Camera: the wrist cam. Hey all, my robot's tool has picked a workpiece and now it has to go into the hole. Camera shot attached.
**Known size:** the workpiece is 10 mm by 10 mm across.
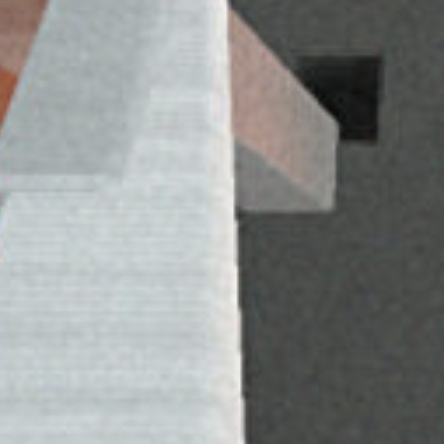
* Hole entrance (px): (334, 97)
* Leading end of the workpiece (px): (289, 165)
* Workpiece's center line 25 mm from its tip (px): (238, 124)
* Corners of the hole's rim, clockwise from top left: (292, 55), (379, 55), (376, 141), (288, 141)
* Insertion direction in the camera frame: [0.00, 0.23, 0.97]
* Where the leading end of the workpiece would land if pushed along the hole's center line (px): (333, 201)
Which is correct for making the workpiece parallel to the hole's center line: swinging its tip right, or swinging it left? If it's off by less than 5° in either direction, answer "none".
none
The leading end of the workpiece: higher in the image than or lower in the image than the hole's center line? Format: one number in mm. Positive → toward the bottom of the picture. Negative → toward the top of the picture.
+13.1
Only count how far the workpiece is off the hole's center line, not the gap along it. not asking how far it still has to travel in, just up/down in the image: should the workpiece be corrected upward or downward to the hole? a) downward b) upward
b
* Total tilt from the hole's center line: 0.0°
